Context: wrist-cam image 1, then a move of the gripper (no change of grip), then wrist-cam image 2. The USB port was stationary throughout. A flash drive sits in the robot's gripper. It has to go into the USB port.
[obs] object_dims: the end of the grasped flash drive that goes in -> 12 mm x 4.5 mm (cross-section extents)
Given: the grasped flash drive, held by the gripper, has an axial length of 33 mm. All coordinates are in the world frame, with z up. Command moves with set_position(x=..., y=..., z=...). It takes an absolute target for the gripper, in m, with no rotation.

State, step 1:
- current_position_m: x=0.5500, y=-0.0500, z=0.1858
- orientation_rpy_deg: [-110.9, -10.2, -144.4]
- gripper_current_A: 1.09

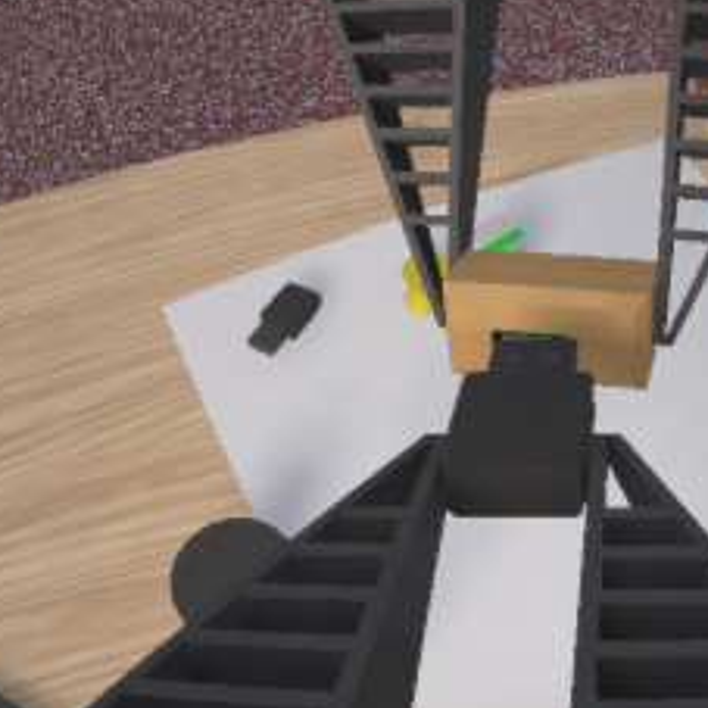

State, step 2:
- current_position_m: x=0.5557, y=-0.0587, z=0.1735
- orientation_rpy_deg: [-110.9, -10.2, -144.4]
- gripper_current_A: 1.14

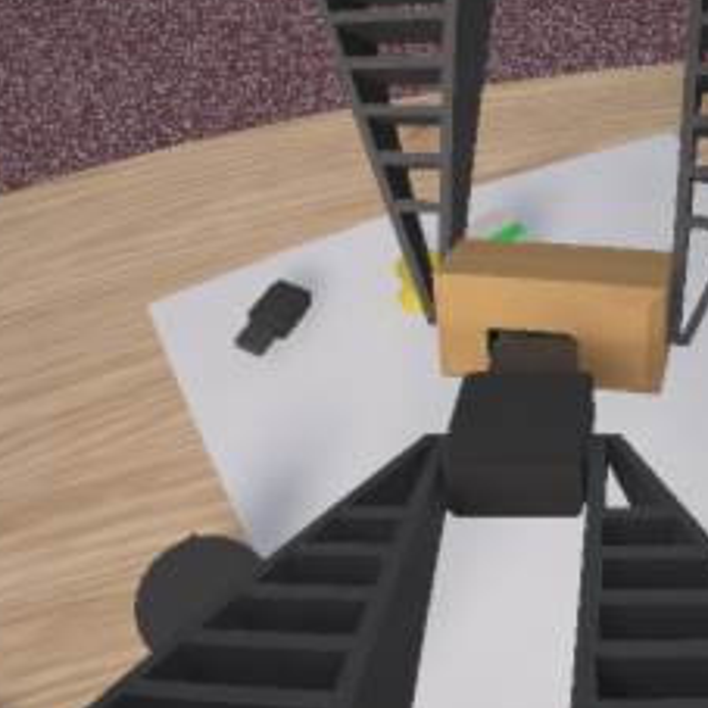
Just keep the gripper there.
set_position(x=0.5557, y=-0.0587, z=0.1735)
